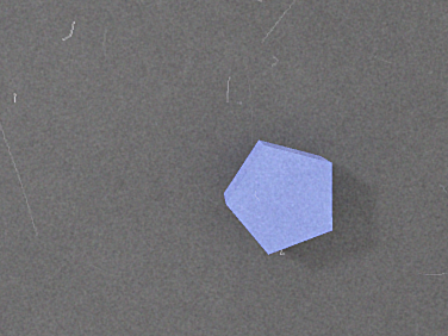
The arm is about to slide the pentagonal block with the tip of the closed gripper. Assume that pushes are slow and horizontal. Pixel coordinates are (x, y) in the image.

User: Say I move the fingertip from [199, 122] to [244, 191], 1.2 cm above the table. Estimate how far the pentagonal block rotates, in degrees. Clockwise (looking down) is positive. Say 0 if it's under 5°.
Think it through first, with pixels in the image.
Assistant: In the image, it goes mostly down.
The center of mass is at [280, 194].
The push's line passes left of the center of mass.
Pushing down, left of the center of mass, turns it counterclockwise.
Answer: -18
